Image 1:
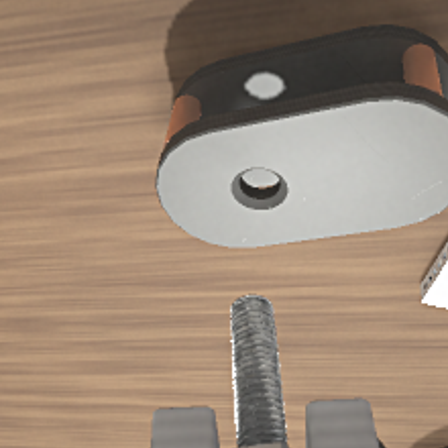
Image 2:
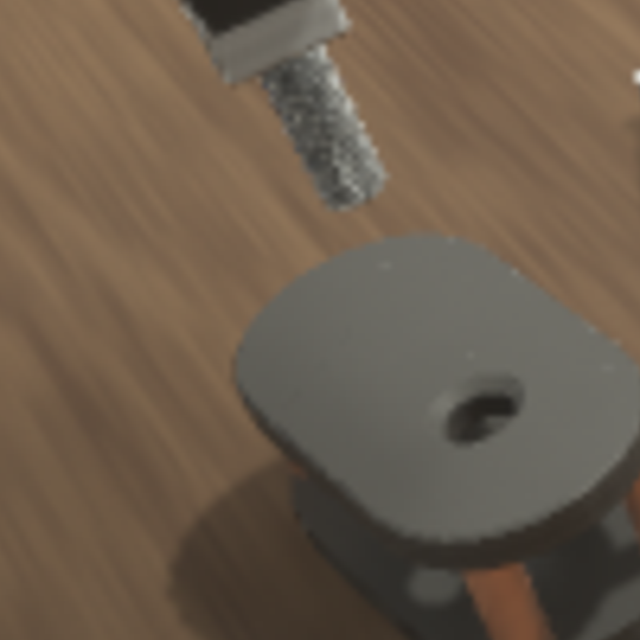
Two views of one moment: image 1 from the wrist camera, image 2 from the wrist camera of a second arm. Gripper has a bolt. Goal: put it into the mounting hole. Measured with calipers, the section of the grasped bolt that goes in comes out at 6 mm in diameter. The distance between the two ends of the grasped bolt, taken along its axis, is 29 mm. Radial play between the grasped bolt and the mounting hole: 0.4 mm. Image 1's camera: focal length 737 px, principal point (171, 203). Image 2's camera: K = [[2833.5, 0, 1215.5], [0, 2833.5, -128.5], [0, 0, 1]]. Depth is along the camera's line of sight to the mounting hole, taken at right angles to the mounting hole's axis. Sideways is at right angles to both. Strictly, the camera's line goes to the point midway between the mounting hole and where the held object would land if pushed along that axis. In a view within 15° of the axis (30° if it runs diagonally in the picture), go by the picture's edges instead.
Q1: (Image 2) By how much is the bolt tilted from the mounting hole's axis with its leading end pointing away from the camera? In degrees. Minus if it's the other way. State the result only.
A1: -8
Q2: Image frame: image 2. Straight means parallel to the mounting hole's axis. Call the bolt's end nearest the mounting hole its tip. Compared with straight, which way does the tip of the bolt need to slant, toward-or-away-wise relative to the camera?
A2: Away from the camera
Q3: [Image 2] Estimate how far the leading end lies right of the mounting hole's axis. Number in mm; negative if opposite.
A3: -2.3
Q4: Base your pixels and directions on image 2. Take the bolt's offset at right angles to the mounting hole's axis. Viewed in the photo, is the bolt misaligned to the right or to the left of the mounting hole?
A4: Left
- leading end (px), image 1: (251, 308)
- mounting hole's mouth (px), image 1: (259, 189)
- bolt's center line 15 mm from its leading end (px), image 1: (259, 401)
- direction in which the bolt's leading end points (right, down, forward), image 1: [0.03, -0.65, 0.76]
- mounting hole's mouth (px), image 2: (475, 408)
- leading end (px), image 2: (355, 192)
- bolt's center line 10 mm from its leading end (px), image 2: (309, 97)
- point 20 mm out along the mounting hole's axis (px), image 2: (407, 244)
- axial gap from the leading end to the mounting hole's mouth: 26.7 mm
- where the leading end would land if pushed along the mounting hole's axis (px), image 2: (449, 414)
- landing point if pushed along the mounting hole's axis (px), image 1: (264, 179)
